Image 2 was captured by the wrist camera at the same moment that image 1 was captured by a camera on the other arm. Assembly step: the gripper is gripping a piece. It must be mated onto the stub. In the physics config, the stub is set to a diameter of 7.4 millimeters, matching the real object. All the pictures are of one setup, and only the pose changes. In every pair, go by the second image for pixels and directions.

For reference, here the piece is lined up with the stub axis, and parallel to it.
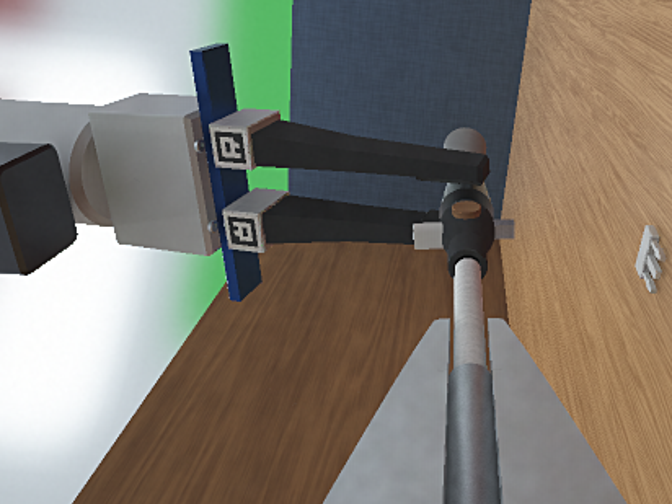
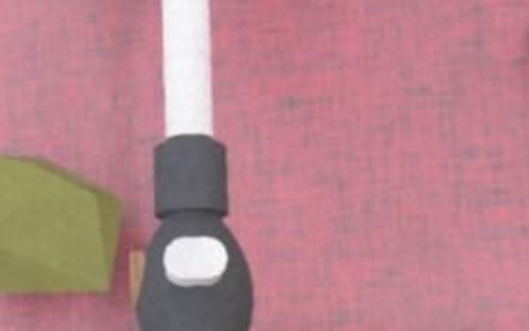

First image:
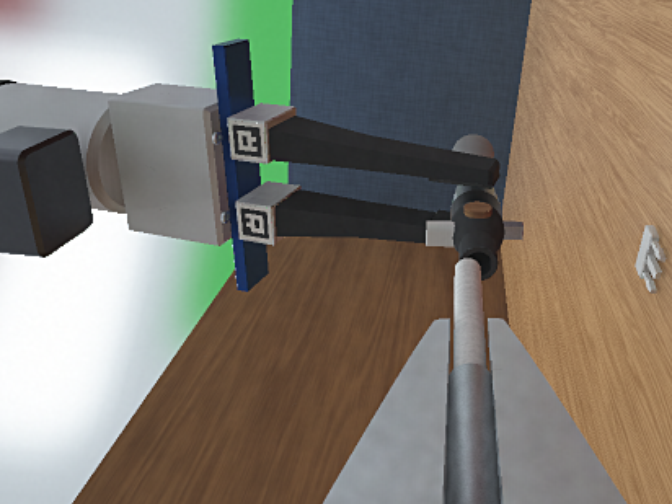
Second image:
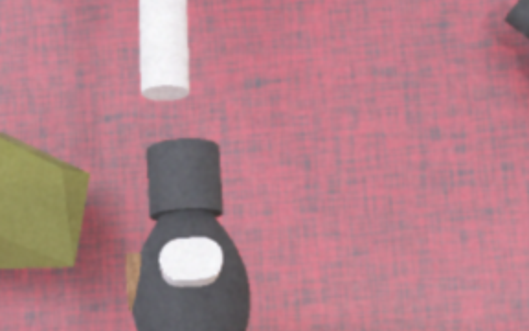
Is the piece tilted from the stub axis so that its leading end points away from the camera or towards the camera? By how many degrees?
0°
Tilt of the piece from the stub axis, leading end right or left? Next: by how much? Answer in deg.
1° left
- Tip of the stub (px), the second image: (165, 92)

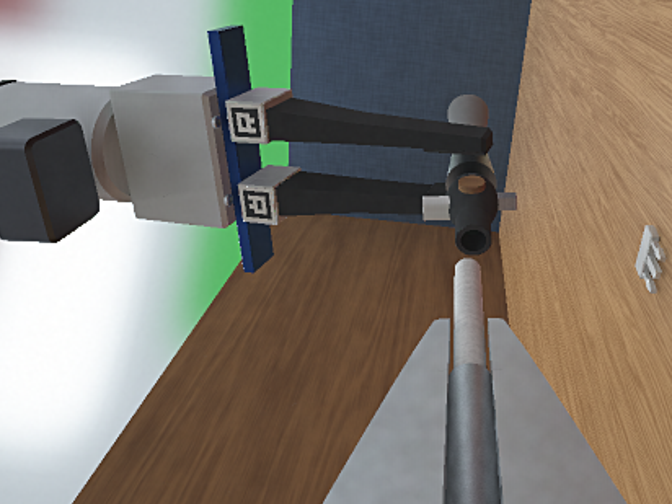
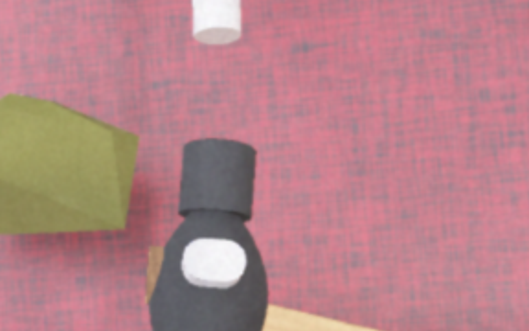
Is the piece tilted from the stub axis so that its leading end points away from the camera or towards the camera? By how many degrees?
0°
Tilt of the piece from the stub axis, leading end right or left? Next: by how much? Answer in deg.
6° right
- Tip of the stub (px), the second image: (217, 35)

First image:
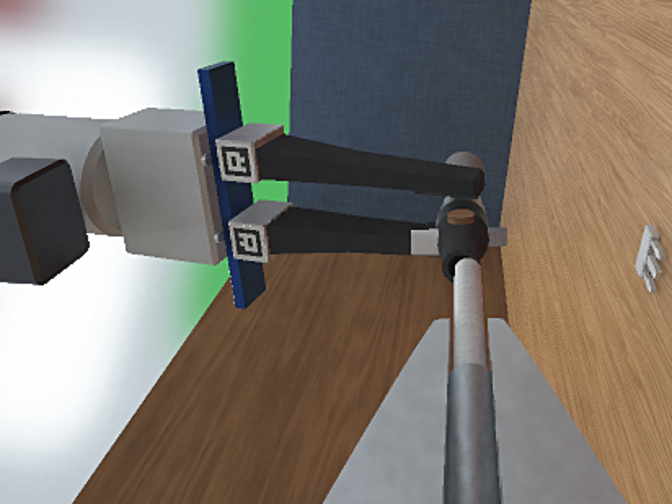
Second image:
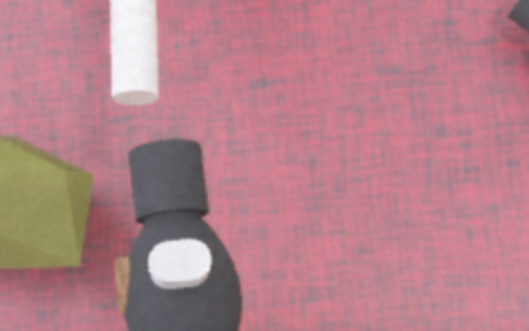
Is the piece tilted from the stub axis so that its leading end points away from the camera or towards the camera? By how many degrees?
1° towards
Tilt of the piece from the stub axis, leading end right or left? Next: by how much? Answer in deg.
5° left
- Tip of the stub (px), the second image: (135, 97)

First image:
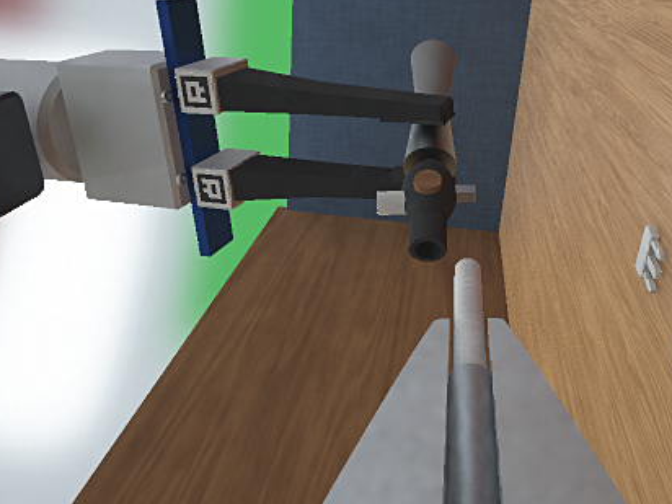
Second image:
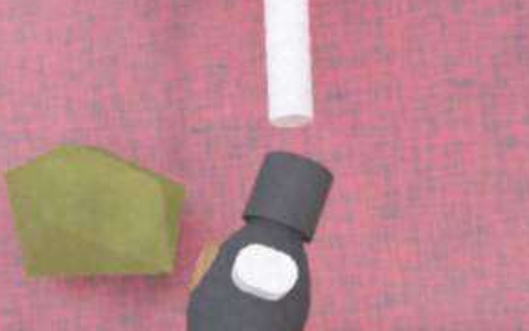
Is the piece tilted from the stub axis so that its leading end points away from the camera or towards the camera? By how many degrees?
4° away
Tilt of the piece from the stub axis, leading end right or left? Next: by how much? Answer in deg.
22° right
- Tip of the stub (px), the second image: (291, 120)

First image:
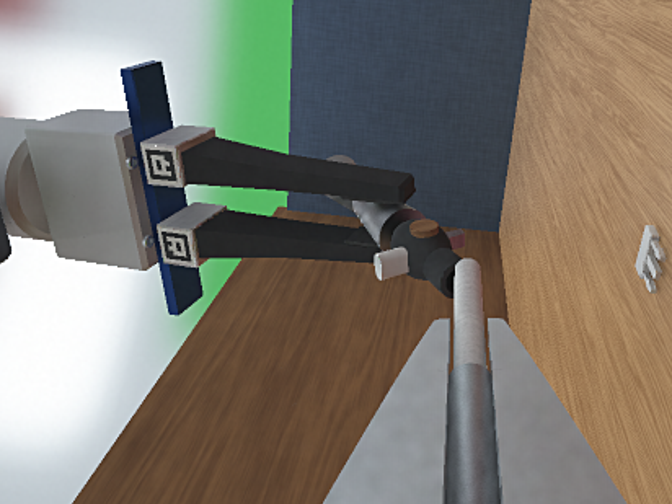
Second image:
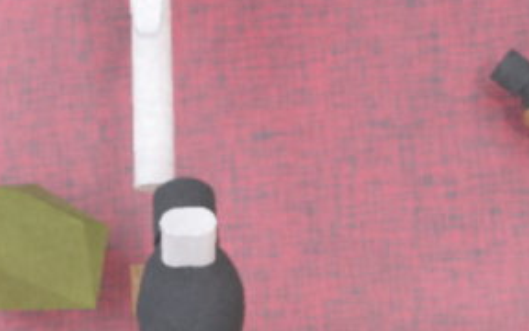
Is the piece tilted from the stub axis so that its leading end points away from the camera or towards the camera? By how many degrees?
30° away
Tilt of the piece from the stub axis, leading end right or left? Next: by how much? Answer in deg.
1° left
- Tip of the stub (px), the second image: (155, 187)
